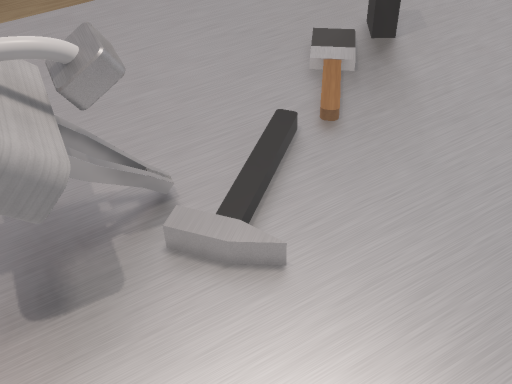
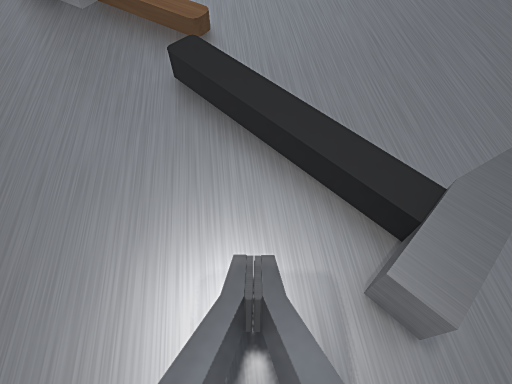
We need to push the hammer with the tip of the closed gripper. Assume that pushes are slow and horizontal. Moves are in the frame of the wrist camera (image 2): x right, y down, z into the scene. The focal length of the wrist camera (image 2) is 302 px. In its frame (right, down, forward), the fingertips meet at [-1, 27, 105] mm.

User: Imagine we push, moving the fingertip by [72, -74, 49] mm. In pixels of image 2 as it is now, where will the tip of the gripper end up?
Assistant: [395, 100]

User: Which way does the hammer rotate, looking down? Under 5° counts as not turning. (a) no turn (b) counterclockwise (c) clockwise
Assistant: c
